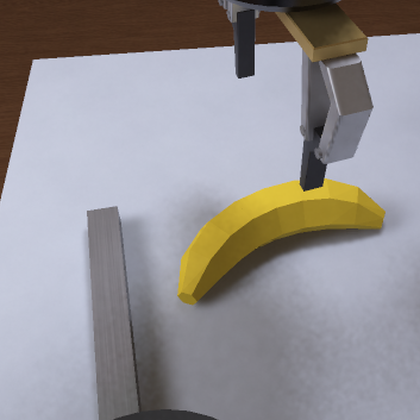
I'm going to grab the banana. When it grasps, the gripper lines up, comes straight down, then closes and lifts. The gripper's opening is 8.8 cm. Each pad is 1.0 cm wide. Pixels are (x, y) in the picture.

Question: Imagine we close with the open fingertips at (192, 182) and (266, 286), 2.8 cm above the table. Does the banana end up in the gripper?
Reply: No
